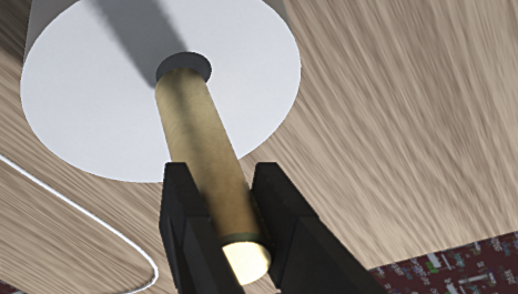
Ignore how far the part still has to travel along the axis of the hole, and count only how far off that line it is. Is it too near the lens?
No
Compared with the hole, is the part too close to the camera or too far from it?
Too far
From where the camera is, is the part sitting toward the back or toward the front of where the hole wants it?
back
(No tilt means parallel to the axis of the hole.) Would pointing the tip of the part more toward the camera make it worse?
No
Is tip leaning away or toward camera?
away
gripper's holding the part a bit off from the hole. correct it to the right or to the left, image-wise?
to the right
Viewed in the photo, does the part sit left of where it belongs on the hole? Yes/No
Yes
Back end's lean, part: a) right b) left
a
